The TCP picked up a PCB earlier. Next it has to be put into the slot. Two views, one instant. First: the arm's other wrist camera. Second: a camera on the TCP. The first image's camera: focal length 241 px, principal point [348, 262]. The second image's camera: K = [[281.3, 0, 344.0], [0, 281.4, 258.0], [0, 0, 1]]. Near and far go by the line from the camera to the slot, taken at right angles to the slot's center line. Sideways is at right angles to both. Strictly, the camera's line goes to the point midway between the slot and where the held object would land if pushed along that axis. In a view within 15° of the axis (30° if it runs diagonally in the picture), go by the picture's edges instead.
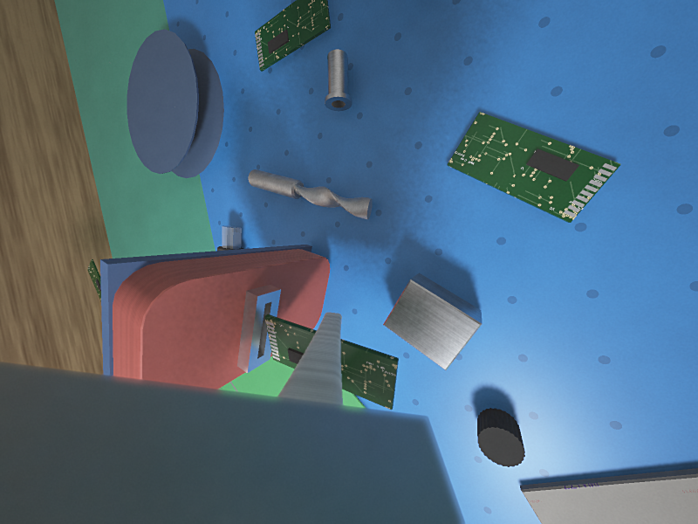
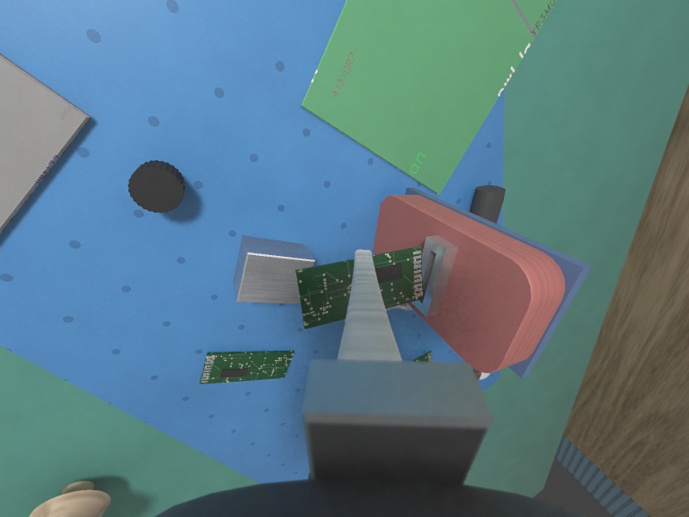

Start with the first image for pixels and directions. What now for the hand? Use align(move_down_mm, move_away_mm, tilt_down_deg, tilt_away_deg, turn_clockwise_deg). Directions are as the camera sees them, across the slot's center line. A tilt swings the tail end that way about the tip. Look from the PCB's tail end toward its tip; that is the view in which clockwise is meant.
align(-1.2, -2.1, 7, 1, 17)
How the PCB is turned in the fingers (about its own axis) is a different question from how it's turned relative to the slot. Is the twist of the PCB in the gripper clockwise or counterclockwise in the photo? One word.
counterclockwise
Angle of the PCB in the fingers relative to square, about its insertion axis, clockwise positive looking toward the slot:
-17°
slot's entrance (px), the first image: [264, 330]
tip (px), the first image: [270, 337]
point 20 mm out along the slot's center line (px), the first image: [303, 352]
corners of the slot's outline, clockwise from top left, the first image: [265, 303], [271, 301], [263, 355], [257, 359]
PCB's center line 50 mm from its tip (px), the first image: [391, 384]
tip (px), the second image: [421, 273]
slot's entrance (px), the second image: [426, 277]
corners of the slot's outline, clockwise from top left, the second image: [430, 250], [436, 253], [422, 303], [417, 299]
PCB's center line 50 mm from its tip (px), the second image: [303, 299]
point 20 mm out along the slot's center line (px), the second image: [386, 285]
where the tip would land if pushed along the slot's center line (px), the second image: [426, 272]
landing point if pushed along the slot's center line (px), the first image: [265, 335]
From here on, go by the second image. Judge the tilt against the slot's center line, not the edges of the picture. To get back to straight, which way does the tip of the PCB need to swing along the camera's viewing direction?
Away from the camera
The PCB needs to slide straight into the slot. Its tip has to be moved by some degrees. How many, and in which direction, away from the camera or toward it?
7 degrees, away from the camera.
